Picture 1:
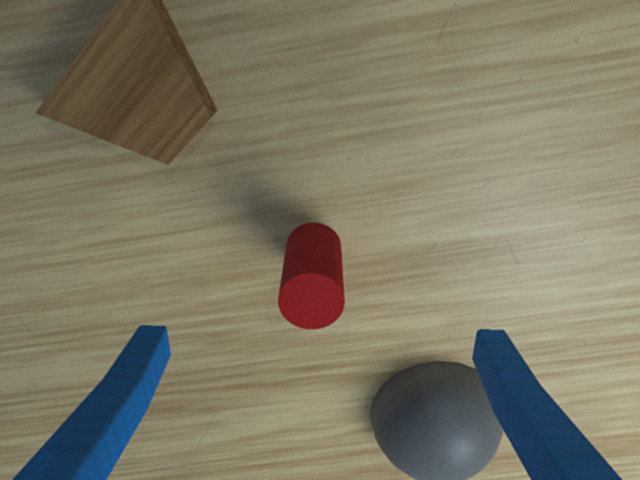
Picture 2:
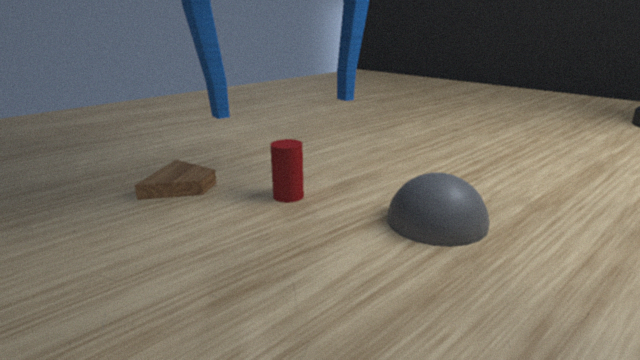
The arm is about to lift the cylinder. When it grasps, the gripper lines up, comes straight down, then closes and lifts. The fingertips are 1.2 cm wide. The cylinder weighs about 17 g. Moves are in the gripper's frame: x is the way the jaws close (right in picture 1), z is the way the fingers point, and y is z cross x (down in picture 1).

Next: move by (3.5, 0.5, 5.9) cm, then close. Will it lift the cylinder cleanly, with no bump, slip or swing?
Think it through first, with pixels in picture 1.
Open fingertips: (292, 263) and (517, 266)
Their height above the table: 1.0 cm
Way in: a finger hits the cylinder at (287, 319).
Answer: No.

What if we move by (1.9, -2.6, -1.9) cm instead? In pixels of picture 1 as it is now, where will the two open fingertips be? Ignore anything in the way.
(212, 307) and (586, 311)

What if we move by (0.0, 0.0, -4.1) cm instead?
(120, 449) and (519, 454)

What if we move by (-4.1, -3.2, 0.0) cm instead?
(10, 247) and (344, 251)

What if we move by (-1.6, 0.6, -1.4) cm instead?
(105, 386) and (429, 390)
